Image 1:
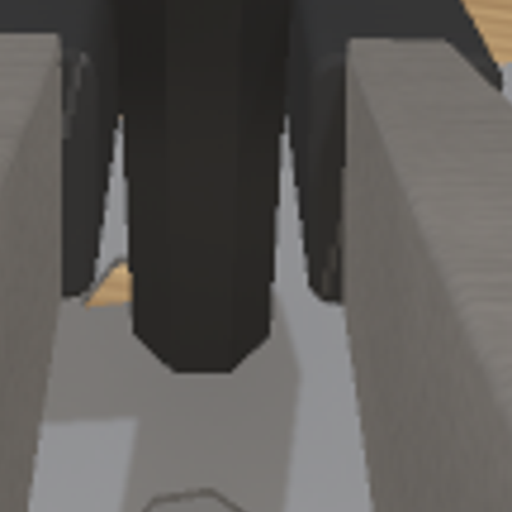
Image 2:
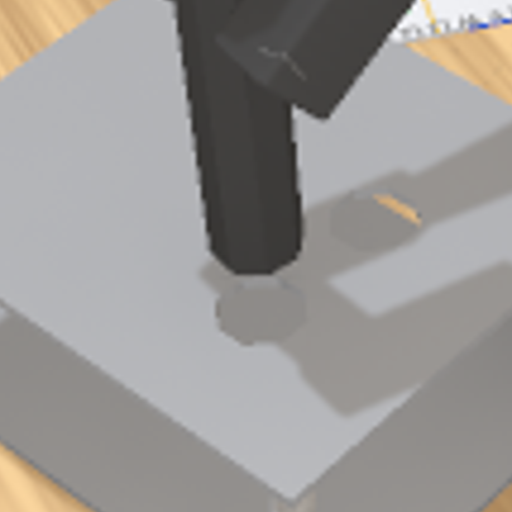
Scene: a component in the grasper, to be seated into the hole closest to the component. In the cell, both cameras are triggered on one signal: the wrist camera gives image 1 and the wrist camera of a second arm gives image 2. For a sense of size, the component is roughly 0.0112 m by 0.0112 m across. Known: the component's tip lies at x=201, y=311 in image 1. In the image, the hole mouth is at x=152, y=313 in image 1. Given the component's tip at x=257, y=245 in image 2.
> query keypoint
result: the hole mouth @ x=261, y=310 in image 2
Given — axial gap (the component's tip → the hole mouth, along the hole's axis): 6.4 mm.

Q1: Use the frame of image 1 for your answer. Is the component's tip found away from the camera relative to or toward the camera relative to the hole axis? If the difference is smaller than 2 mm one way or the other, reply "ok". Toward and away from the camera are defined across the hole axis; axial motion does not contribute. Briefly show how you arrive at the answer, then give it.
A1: Image 1: lower end at x=201, y=311, hole at x=152, y=313
Image 2: lower end at x=257, y=245, hole at x=261, y=310
Let g be the gap along the axis, d the offset away from image 1's camera, and s the offset to the right in image 1
s ≈ 4.2 mm
In image 1 it looks 0.0 mm out along the axis: 0.46 g + 0.89 d - 0.02 s = 0.0
In image 2 it looks 8.2 mm out along the axis: 0.68 g - 0.39 d + 0.62 s = 8.2
Solving: g = 6.4 mm, d = -3.2 mm
Answer: Toward

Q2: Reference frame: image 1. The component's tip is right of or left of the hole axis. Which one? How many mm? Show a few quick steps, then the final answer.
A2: Lower end at x=201, y=311, hole at x=152, y=313
Gap along the axis ≈ 6.4 mm
Pushed straight in, it lands at x=201, y=348
Its miss has a component of 48.6 px right
Scale that way ≈ 11.66 px/mm
Offset = 48.6 / 11.66 = 4.2 mm
Answer: Right, 4.2 mm
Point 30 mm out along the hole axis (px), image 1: x=145, y=117
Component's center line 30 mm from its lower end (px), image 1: x=202, y=103
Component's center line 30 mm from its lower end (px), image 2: x=235, y=66
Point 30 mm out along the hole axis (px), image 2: x=240, y=137
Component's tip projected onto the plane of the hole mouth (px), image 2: x=261, y=280
